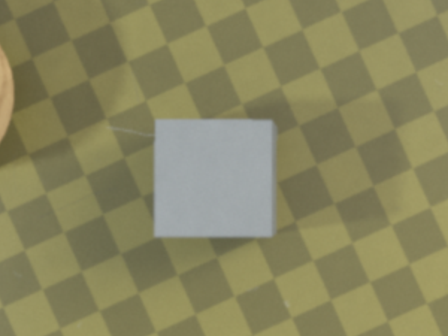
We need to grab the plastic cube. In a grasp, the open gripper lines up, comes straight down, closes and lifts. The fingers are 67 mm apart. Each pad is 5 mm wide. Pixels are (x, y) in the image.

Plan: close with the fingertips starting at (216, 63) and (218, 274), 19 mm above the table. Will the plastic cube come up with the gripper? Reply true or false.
true
